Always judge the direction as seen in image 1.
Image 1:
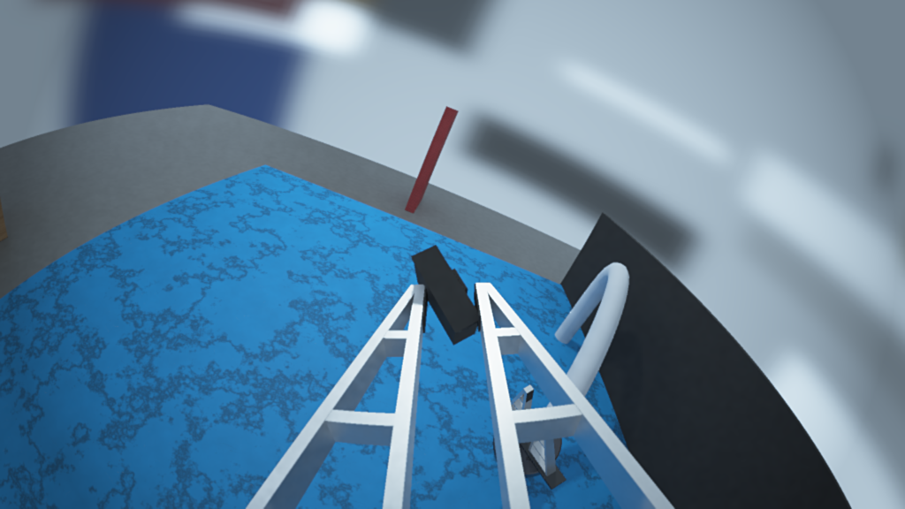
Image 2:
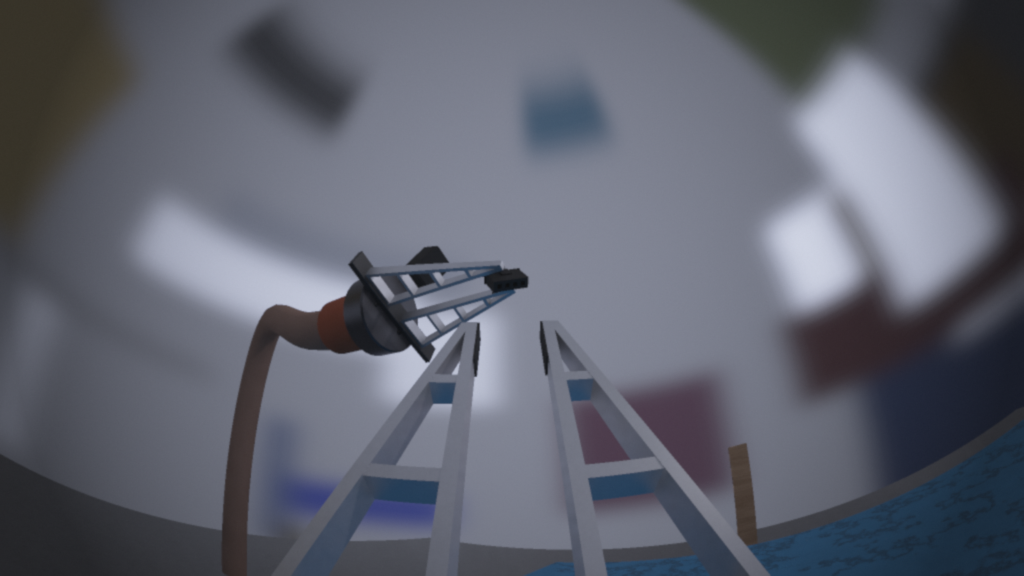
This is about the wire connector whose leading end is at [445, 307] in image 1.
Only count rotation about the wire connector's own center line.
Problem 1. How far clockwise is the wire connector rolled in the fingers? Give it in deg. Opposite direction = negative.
-28
